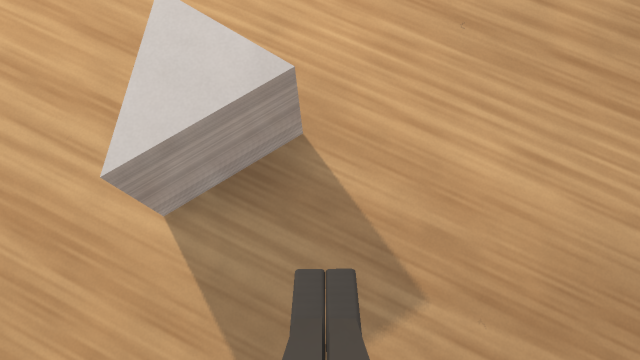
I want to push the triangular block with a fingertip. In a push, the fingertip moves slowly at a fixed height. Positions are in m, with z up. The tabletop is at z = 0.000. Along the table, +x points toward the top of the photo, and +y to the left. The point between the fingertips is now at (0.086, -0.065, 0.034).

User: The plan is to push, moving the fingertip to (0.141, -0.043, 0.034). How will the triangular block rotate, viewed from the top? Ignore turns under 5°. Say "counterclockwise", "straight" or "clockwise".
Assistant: counterclockwise

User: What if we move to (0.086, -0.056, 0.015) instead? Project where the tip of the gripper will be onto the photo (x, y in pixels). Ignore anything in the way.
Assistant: (294, 284)

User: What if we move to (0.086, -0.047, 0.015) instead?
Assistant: (262, 284)

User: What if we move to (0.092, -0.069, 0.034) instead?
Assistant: (341, 255)
